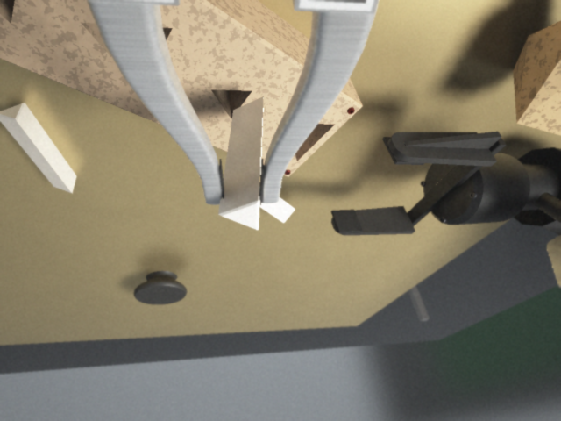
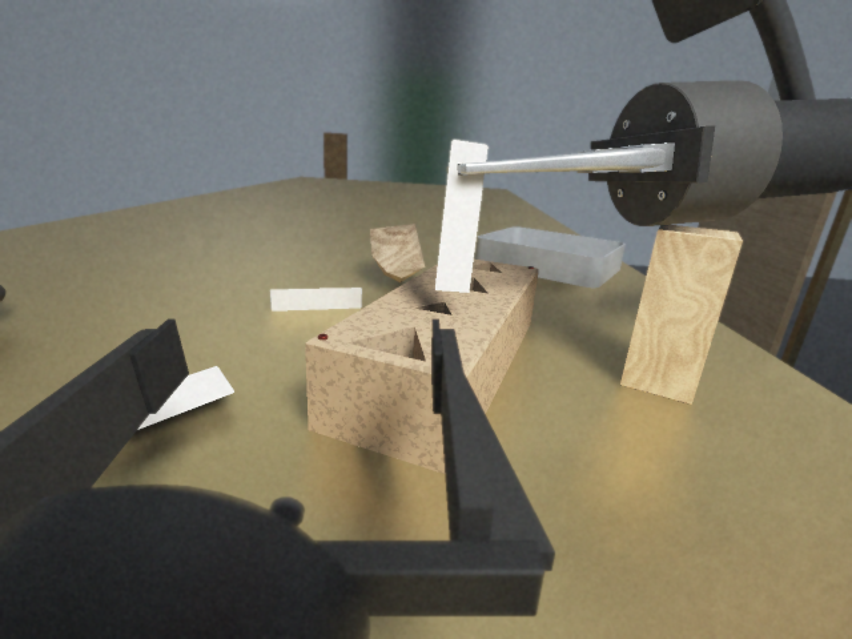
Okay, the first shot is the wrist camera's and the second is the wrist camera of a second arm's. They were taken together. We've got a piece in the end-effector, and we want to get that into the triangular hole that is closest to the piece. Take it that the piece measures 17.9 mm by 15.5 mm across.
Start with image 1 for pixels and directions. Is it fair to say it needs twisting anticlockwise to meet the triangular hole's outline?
No
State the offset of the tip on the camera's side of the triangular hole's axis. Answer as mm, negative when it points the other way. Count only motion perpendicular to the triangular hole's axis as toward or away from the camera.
2.1
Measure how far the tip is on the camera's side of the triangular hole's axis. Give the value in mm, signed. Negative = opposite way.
2.1
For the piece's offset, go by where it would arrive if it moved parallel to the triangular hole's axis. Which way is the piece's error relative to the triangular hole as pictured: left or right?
Right
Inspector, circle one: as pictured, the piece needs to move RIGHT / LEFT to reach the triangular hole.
Left
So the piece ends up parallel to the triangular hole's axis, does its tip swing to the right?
No
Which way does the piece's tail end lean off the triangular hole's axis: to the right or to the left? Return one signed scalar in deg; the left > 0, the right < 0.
8
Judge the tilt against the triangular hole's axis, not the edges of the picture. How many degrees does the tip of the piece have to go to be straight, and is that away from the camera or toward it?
5°, toward the camera
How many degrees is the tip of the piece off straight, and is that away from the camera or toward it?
5°, away from the camera
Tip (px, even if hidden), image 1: (253, 110)
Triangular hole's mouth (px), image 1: (231, 100)
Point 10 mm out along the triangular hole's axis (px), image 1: (232, 112)
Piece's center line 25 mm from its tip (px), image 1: (251, 140)
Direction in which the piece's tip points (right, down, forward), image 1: [-0.01, -0.76, 0.65]
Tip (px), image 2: (449, 291)
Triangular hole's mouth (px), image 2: (436, 308)
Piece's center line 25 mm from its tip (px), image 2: (455, 242)
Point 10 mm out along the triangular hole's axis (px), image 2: (438, 290)
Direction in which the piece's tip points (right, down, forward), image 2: [-0.11, 0.98, 0.19]
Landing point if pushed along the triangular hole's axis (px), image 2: (447, 314)
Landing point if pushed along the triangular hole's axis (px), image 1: (250, 95)
